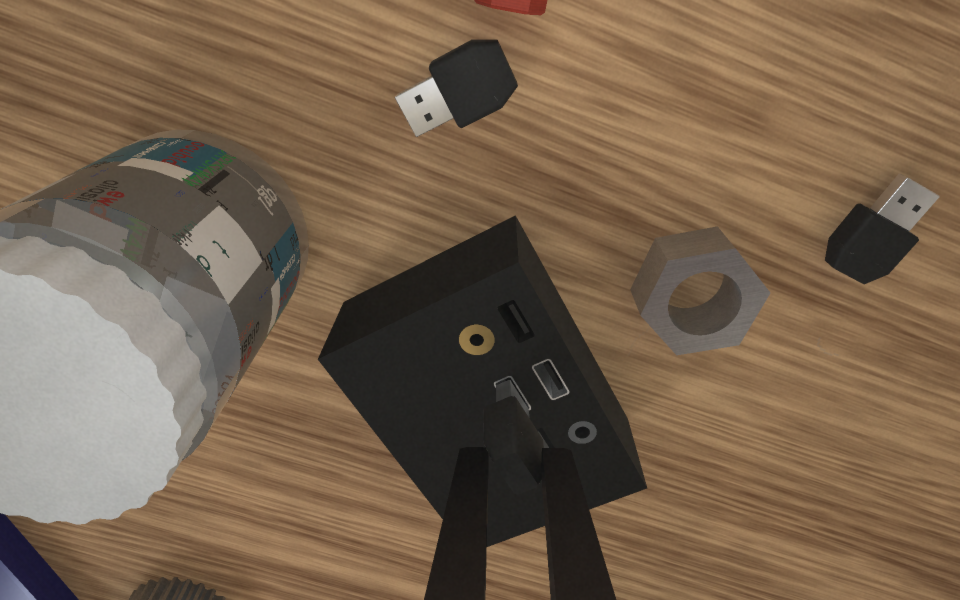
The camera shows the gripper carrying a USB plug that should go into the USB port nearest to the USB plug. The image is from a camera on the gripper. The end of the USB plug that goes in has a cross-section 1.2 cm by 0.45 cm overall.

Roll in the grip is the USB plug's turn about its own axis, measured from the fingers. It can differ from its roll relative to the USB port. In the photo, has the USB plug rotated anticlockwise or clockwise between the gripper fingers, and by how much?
It has rotated 28.3° anticlockwise between the fingers.
